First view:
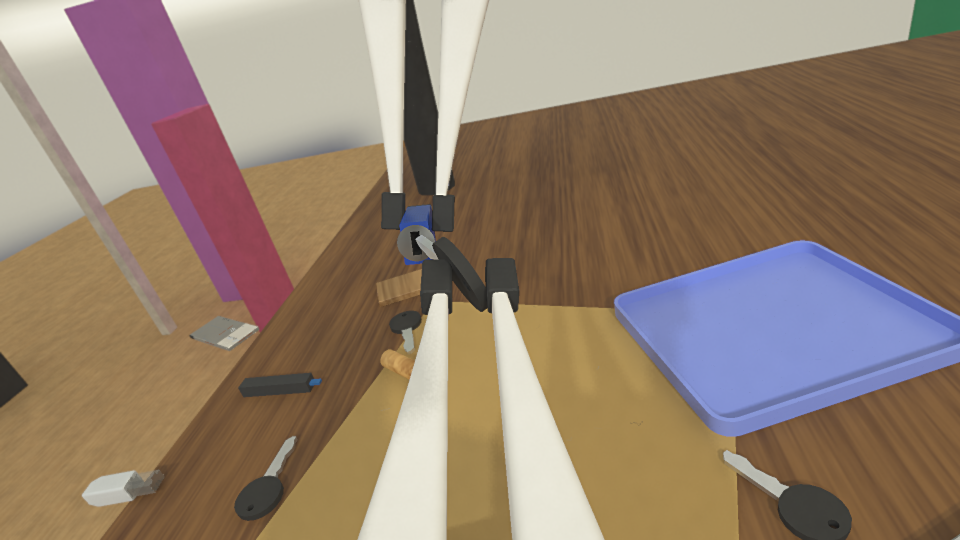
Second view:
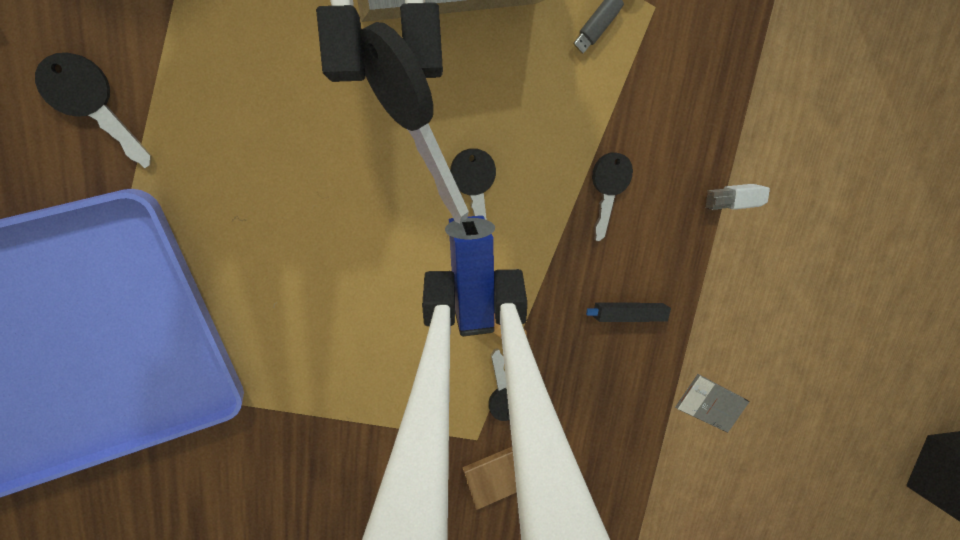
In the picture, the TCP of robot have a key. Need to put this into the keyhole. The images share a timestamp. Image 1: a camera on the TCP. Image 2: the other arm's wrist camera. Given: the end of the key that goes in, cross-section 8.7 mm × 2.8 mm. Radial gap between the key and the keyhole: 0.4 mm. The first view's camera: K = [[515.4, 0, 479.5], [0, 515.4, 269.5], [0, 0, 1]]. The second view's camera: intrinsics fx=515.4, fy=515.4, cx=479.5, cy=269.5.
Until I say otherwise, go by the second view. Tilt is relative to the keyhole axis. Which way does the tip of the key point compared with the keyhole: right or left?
Right
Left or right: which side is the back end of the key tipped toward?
Left
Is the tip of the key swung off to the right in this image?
Yes.
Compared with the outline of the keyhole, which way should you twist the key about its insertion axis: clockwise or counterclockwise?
Twist it clockwise.
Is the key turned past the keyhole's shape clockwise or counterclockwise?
counterclockwise
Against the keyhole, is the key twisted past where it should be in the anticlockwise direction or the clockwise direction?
anticlockwise
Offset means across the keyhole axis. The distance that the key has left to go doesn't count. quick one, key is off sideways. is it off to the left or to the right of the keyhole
to the left
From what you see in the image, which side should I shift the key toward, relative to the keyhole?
The right
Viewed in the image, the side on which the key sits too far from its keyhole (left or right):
Left
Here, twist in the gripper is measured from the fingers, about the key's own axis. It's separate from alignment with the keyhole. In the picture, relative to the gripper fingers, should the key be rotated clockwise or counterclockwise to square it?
It should be rotated clockwise.
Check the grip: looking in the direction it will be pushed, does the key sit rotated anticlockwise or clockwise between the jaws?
It sits rotated anticlockwise between the jaws.
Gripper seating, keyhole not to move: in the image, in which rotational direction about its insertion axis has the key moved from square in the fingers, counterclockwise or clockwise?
Counterclockwise
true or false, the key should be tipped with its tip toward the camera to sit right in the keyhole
true
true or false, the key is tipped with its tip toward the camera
false
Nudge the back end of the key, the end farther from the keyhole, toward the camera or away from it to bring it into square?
Away from it
